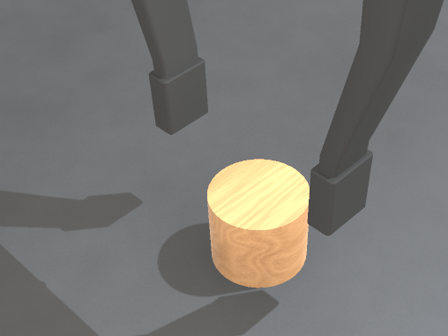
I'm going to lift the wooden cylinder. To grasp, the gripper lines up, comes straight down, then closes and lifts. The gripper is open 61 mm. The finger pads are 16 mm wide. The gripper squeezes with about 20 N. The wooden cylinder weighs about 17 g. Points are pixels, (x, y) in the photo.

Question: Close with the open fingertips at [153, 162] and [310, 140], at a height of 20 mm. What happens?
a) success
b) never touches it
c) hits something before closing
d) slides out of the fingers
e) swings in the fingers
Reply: b
